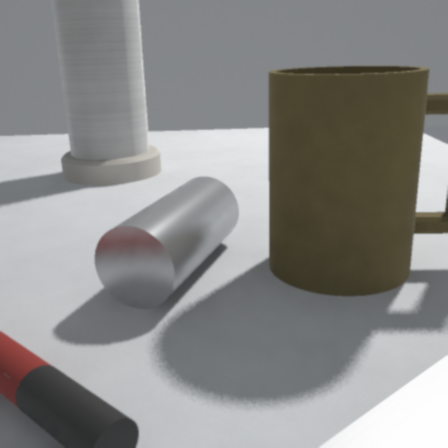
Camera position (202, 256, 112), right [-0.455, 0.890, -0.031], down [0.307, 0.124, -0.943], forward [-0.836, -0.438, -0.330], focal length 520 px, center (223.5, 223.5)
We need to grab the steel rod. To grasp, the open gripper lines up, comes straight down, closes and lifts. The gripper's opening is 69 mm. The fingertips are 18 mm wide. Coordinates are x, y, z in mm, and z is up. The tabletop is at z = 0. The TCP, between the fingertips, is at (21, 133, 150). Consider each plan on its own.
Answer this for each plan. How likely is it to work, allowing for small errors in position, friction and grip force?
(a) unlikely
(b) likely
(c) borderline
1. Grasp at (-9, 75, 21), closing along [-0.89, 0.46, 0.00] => a
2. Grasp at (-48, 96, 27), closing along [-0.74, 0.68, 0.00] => a
